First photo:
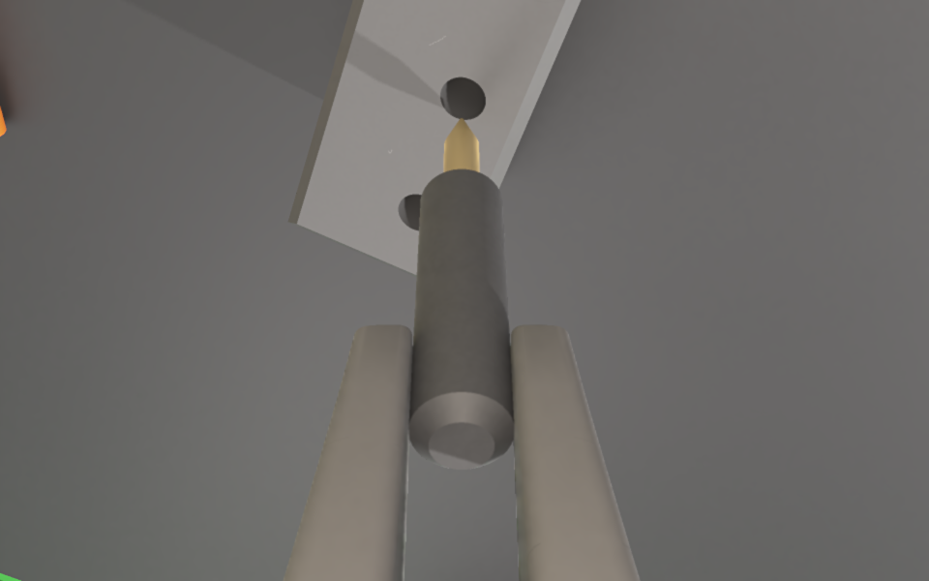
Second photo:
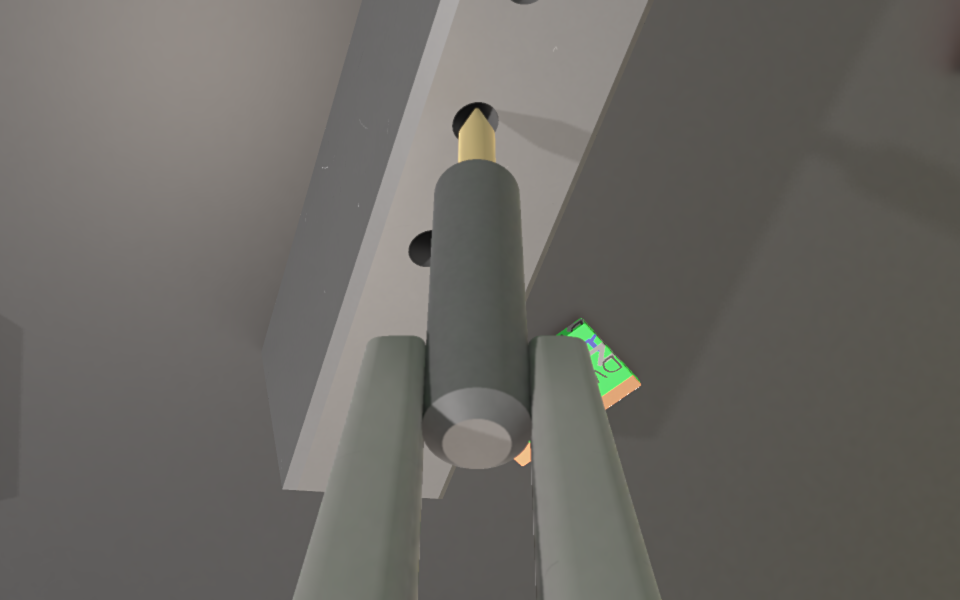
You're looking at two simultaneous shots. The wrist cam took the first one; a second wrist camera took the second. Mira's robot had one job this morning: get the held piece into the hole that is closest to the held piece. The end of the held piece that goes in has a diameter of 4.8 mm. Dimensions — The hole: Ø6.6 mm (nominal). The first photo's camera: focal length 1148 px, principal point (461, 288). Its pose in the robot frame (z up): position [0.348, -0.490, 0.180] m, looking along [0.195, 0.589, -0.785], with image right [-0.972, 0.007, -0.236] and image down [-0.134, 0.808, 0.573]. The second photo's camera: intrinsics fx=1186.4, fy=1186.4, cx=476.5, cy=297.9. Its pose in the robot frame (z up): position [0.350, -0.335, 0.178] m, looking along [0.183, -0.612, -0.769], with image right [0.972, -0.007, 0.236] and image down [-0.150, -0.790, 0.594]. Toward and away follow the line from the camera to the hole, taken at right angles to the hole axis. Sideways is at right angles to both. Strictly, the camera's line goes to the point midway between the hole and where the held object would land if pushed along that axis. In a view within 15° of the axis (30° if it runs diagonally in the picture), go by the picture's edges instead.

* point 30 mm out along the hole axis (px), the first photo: (404, 209)
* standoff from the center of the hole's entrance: 1.3 mm
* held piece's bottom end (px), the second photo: (476, 110)
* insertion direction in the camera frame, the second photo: [-0.24, -0.59, 0.77]
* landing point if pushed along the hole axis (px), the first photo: (463, 116)
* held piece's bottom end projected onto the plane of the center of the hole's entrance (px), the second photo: (474, 106)
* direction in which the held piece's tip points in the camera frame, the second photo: [0.00, -0.60, 0.80]

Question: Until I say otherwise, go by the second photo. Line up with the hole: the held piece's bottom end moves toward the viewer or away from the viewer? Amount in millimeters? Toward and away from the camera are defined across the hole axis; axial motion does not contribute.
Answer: 2.6 mm away
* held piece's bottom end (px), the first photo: (461, 120)
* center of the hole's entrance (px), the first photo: (463, 98)
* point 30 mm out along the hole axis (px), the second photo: (535, 245)
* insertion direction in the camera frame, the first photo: [0.24, -0.57, 0.78]
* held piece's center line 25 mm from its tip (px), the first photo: (461, 218)

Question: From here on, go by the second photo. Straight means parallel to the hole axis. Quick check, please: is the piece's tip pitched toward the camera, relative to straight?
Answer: No

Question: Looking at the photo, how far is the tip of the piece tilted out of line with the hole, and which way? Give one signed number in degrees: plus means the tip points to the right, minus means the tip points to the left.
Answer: 12°

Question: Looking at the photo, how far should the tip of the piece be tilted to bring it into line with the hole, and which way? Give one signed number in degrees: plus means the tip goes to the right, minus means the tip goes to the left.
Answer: -12°
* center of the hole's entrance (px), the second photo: (475, 123)
